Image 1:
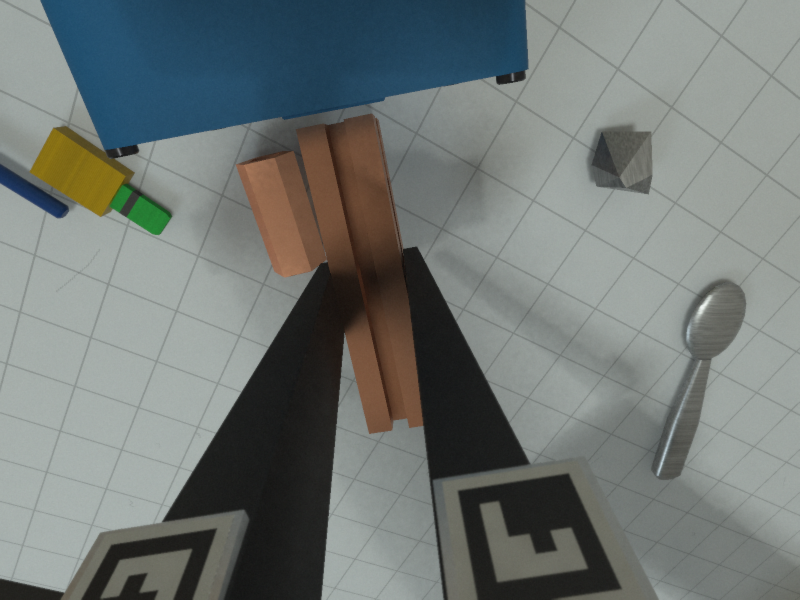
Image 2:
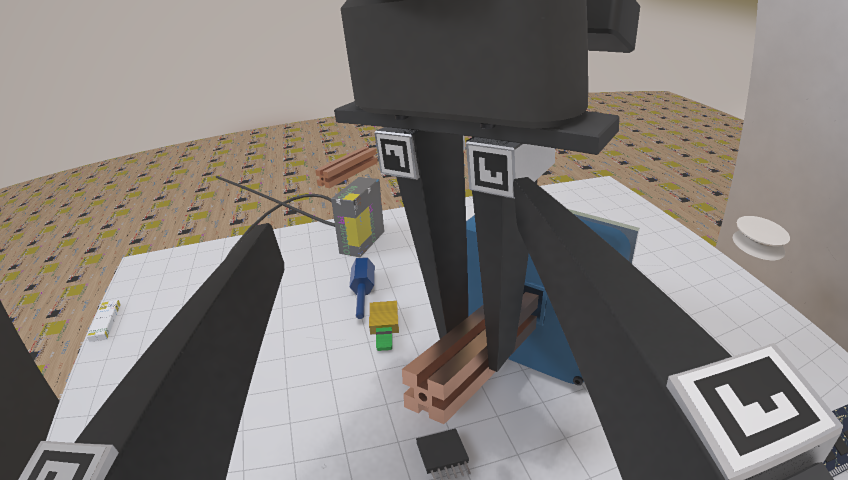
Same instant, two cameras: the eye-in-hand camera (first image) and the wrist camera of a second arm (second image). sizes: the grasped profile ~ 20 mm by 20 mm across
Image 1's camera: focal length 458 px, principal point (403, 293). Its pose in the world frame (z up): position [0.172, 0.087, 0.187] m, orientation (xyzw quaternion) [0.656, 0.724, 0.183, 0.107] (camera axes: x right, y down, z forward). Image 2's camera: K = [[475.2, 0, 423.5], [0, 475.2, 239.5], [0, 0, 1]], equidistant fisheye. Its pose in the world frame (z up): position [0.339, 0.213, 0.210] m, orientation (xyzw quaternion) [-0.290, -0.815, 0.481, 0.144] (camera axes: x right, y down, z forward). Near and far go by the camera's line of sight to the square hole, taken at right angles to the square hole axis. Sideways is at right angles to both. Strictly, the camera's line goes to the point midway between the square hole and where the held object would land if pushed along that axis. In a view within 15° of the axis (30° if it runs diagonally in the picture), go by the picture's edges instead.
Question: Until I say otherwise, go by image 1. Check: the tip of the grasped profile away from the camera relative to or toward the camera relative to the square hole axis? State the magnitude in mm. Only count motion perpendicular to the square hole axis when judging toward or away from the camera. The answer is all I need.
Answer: away, 1.9 mm
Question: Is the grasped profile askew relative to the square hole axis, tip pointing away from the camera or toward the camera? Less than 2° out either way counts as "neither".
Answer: away
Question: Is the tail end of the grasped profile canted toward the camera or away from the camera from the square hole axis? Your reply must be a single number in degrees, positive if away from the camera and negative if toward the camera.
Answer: -9
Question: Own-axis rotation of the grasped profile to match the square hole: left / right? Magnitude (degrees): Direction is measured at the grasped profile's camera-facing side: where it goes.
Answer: right, 5°
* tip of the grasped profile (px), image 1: (340, 124)
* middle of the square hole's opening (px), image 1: (336, 108)
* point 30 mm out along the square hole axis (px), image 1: (359, 216)
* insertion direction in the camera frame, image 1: [-0.17, -0.89, -0.41]
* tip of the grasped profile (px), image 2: (520, 307)
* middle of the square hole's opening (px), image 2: (523, 300)
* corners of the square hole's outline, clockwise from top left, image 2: (507, 279), (543, 291), (539, 322), (505, 310)
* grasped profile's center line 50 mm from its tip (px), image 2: (474, 351)
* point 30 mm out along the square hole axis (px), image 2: (497, 331)
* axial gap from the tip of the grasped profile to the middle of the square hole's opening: 4.1 mm
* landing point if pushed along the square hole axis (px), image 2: (523, 303)
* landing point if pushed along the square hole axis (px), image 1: (336, 108)
